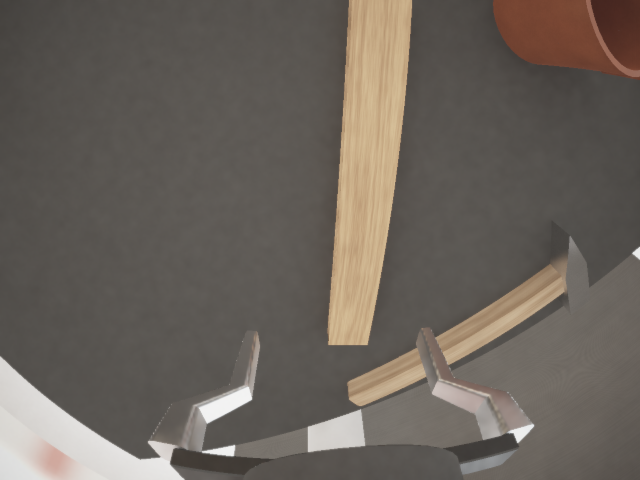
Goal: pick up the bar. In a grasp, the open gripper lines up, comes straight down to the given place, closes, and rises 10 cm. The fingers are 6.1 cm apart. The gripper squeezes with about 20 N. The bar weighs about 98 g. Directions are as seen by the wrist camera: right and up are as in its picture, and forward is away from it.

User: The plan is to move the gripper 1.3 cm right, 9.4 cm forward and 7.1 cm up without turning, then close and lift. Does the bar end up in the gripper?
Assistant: Yes.
